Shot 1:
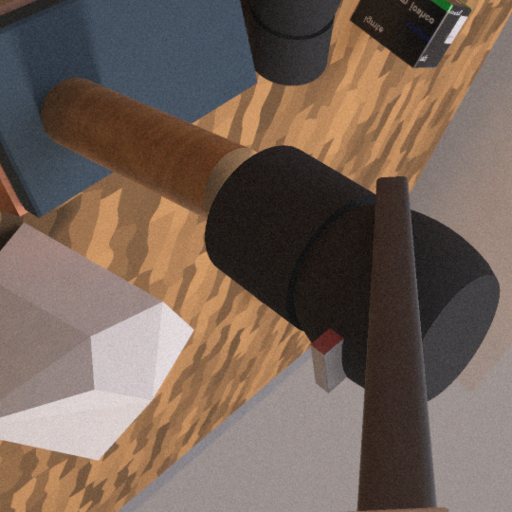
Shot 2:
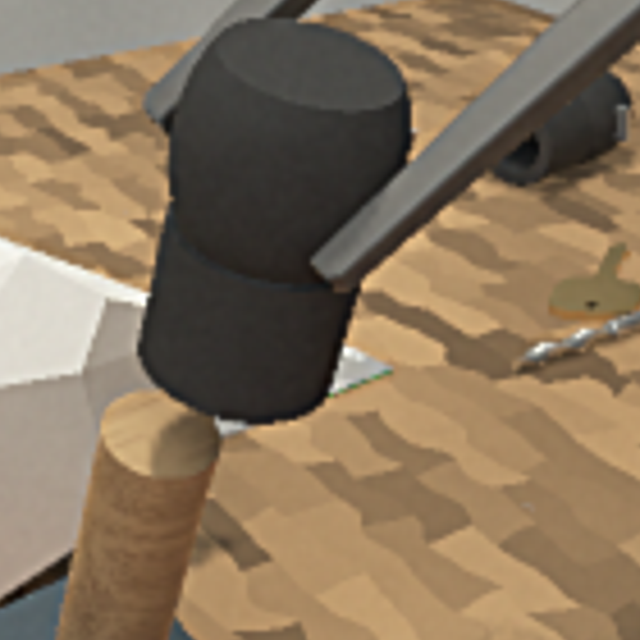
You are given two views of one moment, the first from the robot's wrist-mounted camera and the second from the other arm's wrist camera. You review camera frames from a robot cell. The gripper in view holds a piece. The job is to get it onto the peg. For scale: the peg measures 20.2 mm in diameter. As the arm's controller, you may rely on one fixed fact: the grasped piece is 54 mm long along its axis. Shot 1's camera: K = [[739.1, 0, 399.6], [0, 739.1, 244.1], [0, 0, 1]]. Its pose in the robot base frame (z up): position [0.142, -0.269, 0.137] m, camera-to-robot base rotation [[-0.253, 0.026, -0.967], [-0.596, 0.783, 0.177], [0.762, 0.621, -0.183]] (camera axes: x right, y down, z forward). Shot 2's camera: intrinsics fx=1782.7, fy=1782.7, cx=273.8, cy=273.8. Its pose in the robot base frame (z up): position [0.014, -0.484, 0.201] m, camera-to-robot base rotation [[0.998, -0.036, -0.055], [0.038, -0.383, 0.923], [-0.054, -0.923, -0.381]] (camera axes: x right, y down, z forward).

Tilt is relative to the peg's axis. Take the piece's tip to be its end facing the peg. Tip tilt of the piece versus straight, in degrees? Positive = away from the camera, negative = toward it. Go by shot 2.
-7°
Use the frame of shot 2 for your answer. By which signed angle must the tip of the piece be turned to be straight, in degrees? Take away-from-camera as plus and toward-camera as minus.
+7°
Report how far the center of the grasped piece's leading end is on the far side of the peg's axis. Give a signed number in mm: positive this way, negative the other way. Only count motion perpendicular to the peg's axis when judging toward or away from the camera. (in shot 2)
1.9
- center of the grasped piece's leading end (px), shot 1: [262, 211]
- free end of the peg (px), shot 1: [236, 187]
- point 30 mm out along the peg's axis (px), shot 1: [330, 231]
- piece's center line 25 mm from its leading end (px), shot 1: [344, 265]
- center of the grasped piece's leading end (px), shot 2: [235, 362]
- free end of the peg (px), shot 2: [161, 433]
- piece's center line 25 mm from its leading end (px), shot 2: [268, 231]
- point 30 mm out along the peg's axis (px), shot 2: [194, 297]
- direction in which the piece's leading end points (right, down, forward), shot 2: [-0.21, 0.82, 0.53]
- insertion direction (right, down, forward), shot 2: [-0.21, 0.75, 0.62]
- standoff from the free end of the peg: 17.4 mm
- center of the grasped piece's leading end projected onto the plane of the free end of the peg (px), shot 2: [214, 438]
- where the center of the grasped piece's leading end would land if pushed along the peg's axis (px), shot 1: [209, 185]
